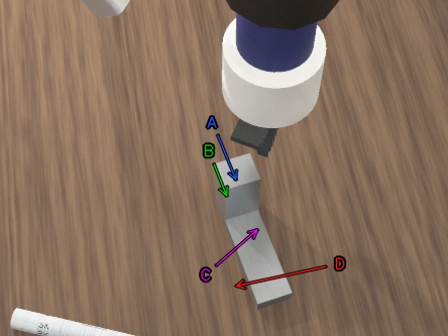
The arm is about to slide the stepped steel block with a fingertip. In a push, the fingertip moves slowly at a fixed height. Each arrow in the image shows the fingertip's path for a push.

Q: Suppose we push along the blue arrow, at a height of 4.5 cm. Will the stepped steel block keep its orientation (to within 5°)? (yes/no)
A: yes

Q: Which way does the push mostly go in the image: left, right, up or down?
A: down

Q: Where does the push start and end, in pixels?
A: From (217, 135) to (235, 179)
